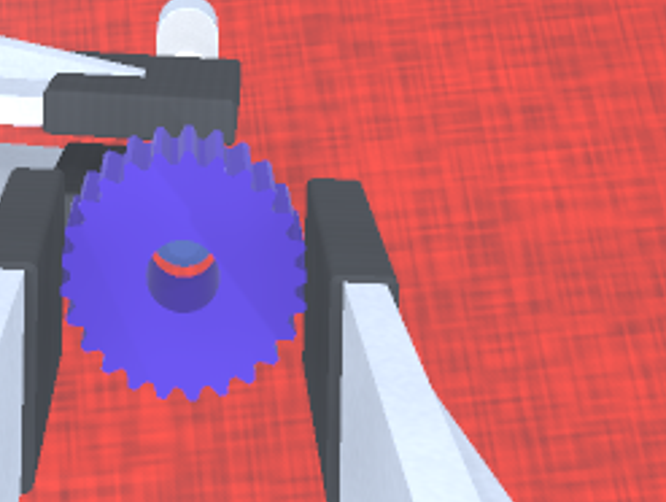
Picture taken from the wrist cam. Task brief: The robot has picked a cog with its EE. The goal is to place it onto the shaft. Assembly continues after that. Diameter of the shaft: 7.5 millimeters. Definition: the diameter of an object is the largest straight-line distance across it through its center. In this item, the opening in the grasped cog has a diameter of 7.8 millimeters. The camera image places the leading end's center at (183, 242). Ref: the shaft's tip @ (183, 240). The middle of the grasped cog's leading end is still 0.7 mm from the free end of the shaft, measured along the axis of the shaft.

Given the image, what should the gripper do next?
It's lined up and straight, so slide it straight on.
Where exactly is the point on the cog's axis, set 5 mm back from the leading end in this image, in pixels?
(183, 261)
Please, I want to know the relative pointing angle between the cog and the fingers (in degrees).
1 degree
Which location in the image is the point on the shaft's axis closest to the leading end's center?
(183, 243)
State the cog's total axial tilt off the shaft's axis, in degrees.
0 degrees
